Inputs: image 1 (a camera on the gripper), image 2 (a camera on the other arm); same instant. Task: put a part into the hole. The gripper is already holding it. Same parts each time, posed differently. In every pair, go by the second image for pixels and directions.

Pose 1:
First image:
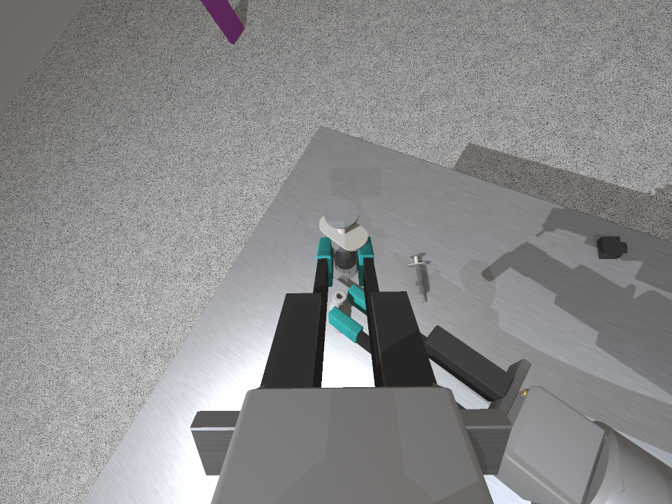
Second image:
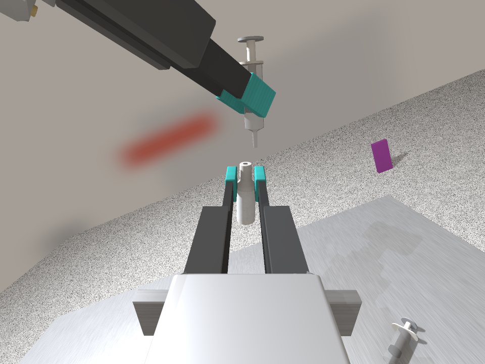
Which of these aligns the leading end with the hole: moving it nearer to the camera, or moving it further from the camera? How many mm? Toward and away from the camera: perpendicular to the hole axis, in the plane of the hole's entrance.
further, 1 mm

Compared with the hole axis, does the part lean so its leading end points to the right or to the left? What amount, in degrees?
right, 3°

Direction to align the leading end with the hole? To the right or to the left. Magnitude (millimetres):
left, 8 mm

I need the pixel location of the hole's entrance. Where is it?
[245, 163]

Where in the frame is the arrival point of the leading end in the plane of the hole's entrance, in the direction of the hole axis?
[255, 164]

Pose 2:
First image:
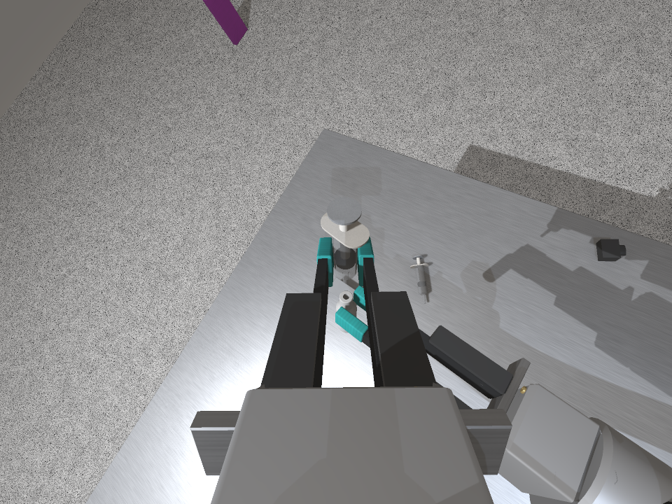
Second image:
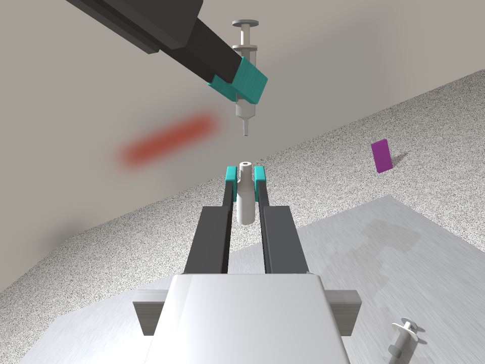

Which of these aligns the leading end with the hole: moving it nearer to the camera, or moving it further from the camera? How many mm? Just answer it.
0 mm

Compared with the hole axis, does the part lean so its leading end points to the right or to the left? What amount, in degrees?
0°

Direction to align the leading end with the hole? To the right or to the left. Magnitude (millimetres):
0 mm

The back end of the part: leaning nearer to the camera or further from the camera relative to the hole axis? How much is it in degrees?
0°

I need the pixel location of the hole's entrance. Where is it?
[245, 163]

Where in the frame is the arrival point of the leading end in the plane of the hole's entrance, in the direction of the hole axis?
[245, 163]

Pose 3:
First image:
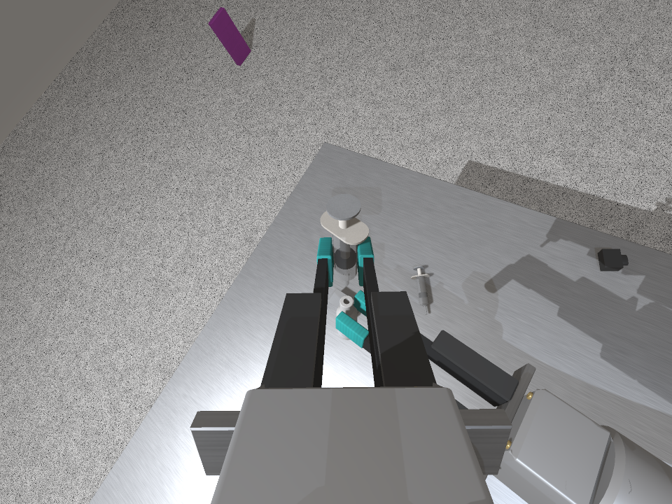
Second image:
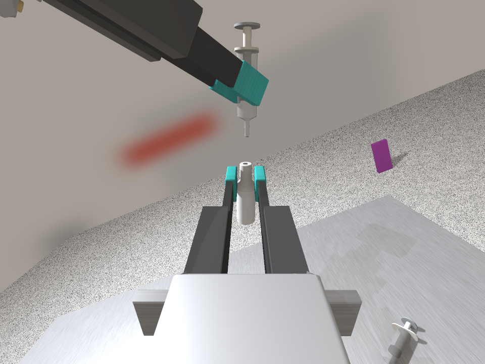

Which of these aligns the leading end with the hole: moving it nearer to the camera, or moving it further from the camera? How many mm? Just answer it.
nearer, 1 mm

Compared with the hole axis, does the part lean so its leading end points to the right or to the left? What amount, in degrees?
0°

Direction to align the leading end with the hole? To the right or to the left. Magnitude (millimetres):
left, 1 mm

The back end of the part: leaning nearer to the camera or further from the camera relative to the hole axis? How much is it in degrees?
further, 1°

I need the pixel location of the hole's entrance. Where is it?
[245, 163]

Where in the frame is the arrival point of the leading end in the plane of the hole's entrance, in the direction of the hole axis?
[247, 163]
